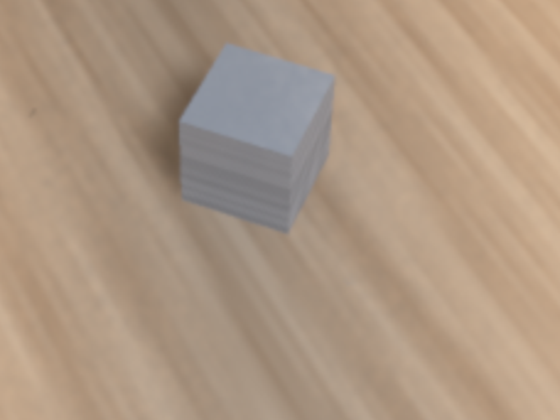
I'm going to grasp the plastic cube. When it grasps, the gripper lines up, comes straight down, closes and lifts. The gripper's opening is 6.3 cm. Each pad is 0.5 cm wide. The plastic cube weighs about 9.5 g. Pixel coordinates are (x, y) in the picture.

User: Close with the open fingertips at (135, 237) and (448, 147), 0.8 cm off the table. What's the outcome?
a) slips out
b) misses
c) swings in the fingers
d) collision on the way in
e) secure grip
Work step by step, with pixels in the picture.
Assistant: Way in: clear.
The fingers overlap it by 1.4 cm from their tips.
They meet a corner or a slope.
That's too steep for friction to hold.
Answer: a
